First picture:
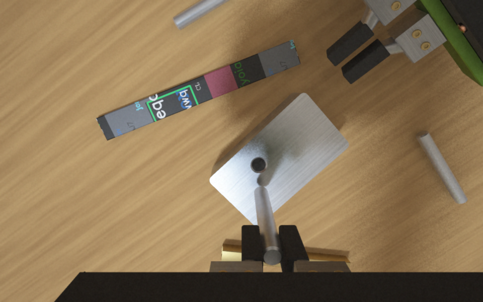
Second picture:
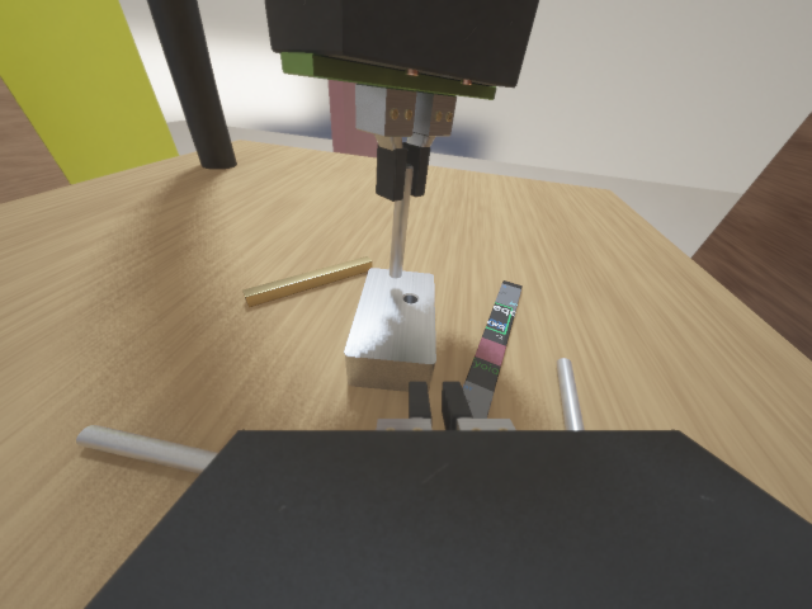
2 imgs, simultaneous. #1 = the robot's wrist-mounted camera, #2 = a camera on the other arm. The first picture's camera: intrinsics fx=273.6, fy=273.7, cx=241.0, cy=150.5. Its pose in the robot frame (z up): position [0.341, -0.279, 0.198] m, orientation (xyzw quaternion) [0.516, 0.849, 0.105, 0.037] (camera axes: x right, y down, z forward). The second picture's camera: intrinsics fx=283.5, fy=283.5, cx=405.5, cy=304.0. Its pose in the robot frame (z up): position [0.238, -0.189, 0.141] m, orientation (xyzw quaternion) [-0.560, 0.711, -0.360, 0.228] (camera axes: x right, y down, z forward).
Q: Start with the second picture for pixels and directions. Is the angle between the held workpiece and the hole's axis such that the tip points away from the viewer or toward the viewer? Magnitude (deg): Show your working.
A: If it were straight, the held workpiece would be seen about 56° from end-on
It's seen about 59° from end-on
Its rear end leans 59 - 56 = 3° away from the viewer, so its tip points toward the viewer
Answer: Toward, 3°

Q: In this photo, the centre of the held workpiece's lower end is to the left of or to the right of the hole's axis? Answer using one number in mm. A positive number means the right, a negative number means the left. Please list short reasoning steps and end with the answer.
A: Tip at (395, 275), hole at (410, 298)
Gap along the axis ≈ 9.3 mm
Pushed straight in, it lands at (394, 287)
Its miss has a component of 17.0 px to the left
Scale that way ≈ 1.5 px/mm
Offset = 17.0 / 1.5 = 11.3 mm
Answer: -11.3

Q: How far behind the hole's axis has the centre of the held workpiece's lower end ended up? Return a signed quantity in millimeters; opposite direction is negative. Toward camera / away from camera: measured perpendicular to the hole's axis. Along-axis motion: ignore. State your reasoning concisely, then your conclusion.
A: The second picture: tip at (395, 275), hole at (410, 298)
The first picture: tip at (260, 192), hole at (258, 165)
Let g be the gap along the axis, d the offset away from the second picture's camera, and s the offset to the right in the second picture
s ≈ -11.3 mm
In the second picture it looks 13.4 mm out along the axis: 0.79 g + 0.62 d + 0.02 s = 13.4
In the first picture it looks -5.4 mm across the axis (right is positive): -0.93 d - 0.37 s = -5.4
Solving: g = 9.2 mm, d = 10.3 mm
Answer: +10.3

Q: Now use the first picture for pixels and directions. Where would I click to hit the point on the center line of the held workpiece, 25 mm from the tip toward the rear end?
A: (263, 209)

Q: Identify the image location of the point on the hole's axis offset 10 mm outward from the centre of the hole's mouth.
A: (260, 169)

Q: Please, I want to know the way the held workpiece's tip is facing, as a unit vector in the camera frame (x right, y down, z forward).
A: [0.00, -0.23, 0.97]

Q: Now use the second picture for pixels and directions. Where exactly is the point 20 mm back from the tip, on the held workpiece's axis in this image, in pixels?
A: (397, 248)

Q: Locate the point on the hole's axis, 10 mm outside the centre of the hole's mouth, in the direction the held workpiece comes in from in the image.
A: (412, 285)

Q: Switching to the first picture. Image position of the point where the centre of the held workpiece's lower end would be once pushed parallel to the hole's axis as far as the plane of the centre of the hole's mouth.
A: (259, 187)
